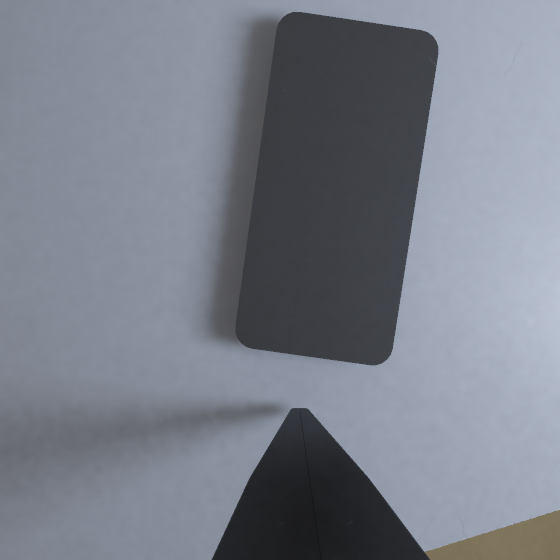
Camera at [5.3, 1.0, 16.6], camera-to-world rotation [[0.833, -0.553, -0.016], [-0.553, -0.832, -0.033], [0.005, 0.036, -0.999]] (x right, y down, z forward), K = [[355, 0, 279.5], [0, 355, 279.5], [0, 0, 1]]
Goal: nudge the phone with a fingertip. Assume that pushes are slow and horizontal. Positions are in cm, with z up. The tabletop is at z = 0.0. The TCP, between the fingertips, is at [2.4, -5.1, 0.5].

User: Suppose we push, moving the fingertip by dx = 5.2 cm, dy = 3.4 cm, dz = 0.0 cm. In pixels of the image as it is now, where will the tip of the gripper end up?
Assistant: [353, 288]

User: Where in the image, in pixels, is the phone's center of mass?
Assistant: [334, 193]

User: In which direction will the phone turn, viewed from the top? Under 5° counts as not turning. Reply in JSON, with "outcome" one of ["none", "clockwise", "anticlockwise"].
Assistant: {"outcome": "anticlockwise"}

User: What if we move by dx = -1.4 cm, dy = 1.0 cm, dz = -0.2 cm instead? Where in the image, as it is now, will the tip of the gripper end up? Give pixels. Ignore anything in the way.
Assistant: [261, 407]

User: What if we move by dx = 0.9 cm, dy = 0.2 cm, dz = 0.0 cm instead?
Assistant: [312, 397]

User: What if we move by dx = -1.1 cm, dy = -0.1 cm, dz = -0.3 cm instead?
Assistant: [279, 423]
